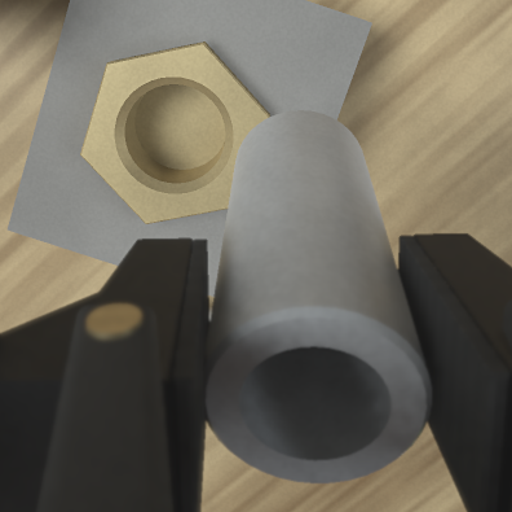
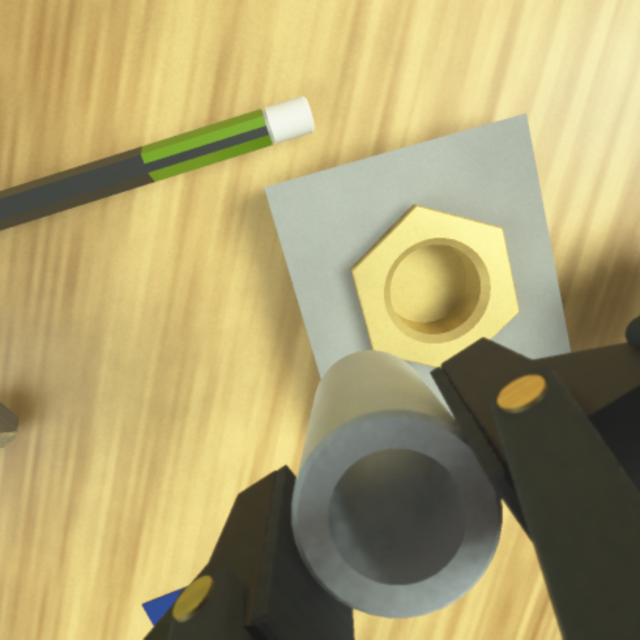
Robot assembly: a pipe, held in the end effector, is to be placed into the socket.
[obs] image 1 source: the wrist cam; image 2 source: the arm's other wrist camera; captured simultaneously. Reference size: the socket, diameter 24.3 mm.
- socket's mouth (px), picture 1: [173, 136]
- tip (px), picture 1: [299, 170]
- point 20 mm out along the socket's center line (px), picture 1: [160, 157]
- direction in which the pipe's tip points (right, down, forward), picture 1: [0.07, -0.36, 0.93]
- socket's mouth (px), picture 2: [437, 291]
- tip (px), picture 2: [371, 406]
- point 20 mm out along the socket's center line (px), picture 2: [460, 310]
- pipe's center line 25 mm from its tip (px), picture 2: [380, 444]
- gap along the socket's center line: 0.0341 m
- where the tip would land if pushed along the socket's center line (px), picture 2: [353, 353]
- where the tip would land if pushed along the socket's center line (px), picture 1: [289, 130]
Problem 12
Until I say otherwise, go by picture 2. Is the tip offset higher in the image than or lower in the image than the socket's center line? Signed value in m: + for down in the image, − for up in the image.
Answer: +0.0164
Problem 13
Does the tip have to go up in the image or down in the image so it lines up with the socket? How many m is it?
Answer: 0.0164 m up
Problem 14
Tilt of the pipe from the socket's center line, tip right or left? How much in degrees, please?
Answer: 5° right
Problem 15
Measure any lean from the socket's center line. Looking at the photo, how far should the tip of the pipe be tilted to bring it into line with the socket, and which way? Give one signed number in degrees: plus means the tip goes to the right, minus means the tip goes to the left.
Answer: -5°
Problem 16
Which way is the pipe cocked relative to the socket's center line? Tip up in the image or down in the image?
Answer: down
